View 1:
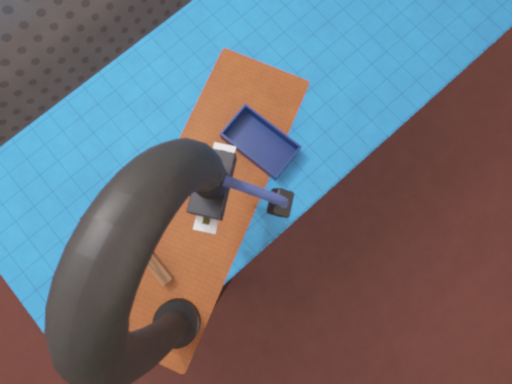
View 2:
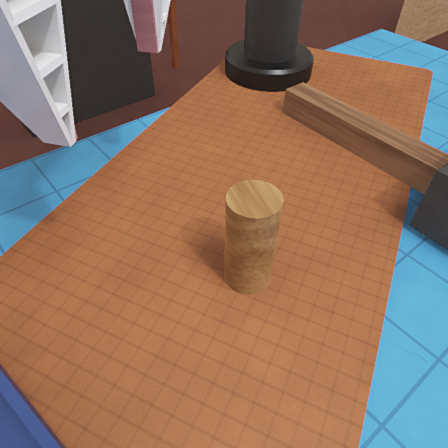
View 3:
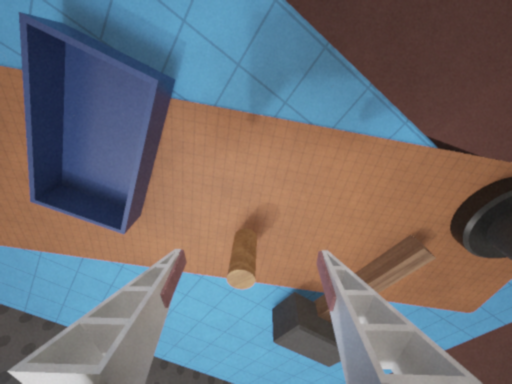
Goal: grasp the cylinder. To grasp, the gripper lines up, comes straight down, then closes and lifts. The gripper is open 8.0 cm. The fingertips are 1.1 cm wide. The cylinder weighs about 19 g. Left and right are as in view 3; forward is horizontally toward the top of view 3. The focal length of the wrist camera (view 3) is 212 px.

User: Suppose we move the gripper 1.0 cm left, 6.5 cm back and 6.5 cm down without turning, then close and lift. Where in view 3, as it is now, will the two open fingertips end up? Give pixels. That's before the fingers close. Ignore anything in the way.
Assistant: (206, 254) and (284, 254)

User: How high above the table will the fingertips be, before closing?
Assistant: 3.1 cm

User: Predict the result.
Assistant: It's held firmly, and lifts cleanly.
